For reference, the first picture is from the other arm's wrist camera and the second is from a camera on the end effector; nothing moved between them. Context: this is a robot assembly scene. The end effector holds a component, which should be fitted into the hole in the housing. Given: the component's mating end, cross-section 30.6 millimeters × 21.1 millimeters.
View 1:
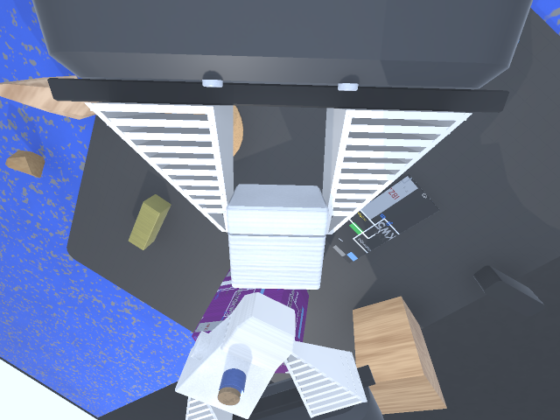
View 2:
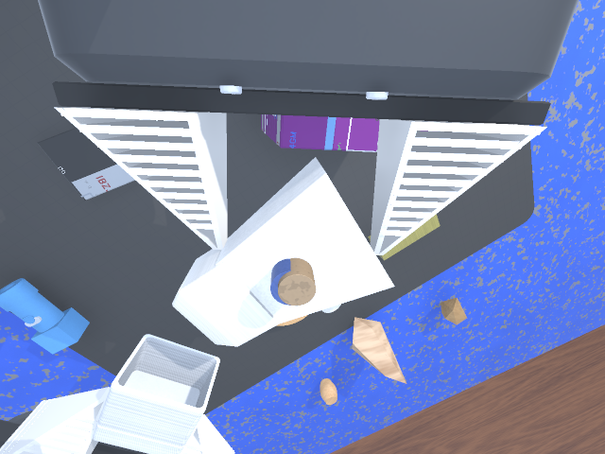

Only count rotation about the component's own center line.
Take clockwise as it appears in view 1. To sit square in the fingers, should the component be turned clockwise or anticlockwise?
Anticlockwise

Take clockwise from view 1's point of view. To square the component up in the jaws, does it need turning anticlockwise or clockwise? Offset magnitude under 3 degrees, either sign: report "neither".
Anticlockwise
